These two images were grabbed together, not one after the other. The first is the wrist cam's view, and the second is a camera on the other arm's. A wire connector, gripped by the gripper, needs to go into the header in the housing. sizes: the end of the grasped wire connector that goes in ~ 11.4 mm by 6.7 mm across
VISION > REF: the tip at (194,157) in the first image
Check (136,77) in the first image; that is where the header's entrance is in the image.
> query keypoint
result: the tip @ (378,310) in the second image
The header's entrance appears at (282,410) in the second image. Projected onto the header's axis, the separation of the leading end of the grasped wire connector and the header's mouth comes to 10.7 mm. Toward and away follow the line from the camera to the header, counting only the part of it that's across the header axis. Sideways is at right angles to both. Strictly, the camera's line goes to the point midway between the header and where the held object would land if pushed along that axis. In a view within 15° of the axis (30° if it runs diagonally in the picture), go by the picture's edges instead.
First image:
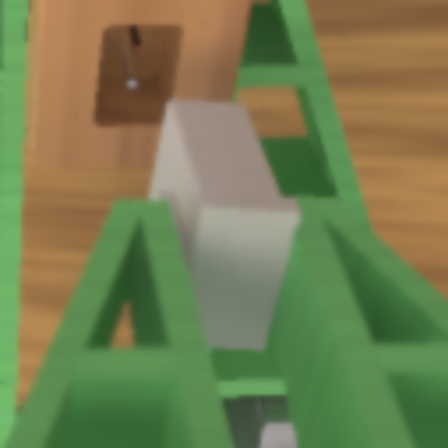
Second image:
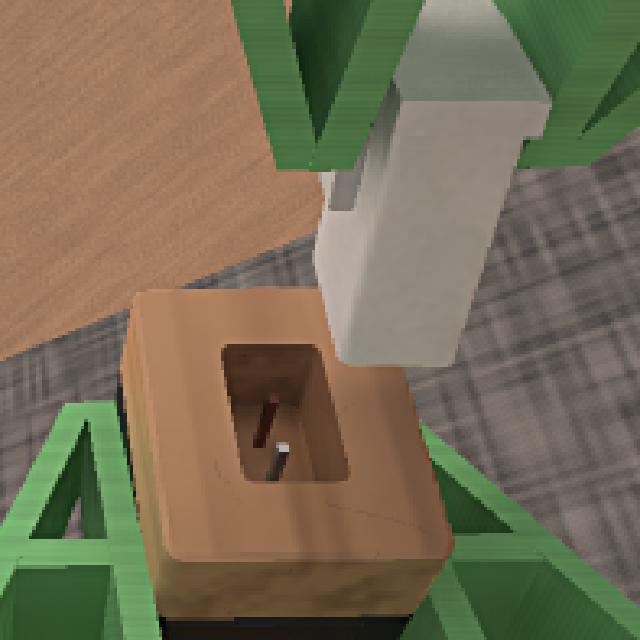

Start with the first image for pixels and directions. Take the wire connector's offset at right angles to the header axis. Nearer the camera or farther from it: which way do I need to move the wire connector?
Nearer the camera.

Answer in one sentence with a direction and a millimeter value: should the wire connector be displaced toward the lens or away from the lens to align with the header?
It should be displaced 1.2 mm toward the lens.

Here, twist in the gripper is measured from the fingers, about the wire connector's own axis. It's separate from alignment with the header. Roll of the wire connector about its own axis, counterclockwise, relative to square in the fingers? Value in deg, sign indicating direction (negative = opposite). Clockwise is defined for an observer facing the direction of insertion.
-5

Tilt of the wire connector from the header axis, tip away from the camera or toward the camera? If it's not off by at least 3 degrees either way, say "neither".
Away

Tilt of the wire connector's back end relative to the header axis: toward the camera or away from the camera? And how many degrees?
Toward, 11 degrees

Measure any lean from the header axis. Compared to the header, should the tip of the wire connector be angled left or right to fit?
Right.

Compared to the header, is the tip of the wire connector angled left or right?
Left.

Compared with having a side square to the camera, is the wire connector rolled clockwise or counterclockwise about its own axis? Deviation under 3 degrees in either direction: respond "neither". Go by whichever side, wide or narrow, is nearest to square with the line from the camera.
Clockwise

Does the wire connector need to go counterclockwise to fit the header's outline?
Yes

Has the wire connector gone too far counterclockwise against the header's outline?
No
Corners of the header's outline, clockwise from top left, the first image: (103,25), (184,24), (168,125), (92,126)
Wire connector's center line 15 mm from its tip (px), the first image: (227,258)
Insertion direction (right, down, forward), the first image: [-0.02, -0.70, 0.71]
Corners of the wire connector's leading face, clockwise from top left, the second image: (310,256), (415,258), (454,371), (337,367)
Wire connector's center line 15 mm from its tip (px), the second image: (435,91)
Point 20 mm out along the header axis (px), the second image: (356,199)
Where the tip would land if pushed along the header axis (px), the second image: (336,412)
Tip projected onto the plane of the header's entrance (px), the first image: (176,78)
